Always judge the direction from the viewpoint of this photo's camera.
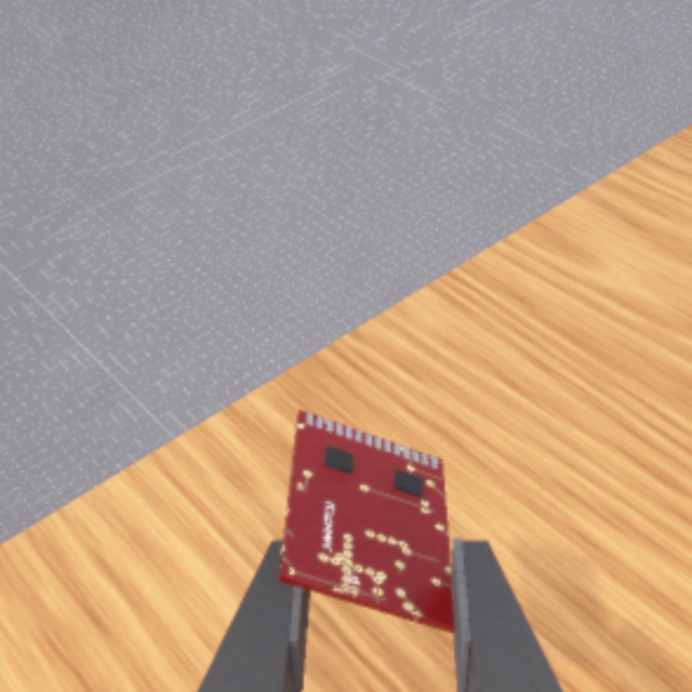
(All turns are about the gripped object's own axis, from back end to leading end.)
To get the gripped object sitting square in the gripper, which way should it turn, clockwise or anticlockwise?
anticlockwise
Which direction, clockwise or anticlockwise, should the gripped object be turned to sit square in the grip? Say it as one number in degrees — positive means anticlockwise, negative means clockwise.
+23
